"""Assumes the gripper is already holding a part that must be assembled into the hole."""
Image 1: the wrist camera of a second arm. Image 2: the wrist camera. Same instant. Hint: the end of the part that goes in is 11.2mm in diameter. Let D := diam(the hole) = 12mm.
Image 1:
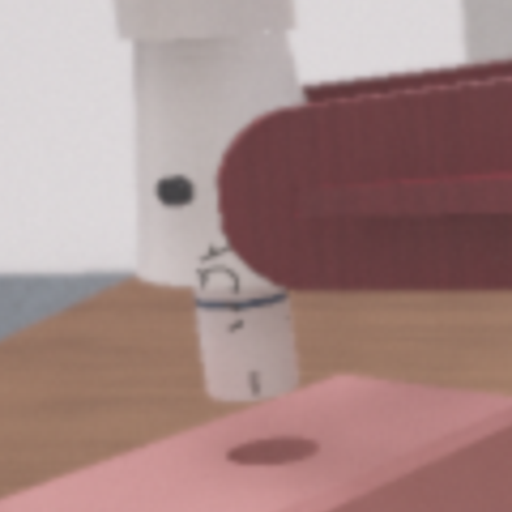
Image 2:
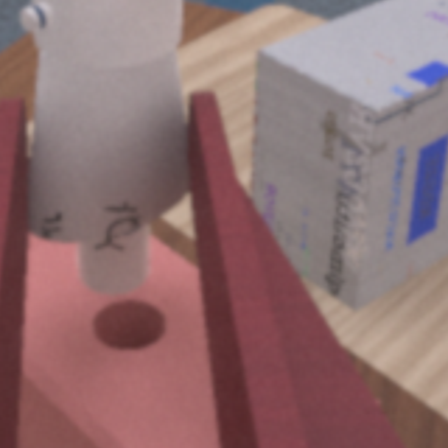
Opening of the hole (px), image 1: [273, 451]
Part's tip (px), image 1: [253, 389]
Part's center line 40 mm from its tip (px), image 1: [210, 45]
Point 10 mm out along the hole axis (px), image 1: [264, 374]
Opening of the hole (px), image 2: [129, 324]
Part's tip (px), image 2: [113, 273]
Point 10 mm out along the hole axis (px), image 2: [128, 274]
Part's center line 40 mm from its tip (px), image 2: [108, 41]
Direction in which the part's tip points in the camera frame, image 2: [0.00, 0.87, 0.50]
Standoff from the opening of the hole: 8.9 mm
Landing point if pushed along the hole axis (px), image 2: [115, 317]
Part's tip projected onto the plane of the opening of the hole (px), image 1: [262, 458]
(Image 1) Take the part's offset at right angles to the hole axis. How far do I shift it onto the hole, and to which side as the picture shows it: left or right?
1.5 mm to the right
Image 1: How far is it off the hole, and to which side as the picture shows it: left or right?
1.5 mm to the left
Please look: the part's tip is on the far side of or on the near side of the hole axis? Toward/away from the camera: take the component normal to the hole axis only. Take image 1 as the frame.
Near side
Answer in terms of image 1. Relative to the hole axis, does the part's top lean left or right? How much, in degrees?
0 degrees
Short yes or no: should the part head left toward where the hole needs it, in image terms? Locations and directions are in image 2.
No
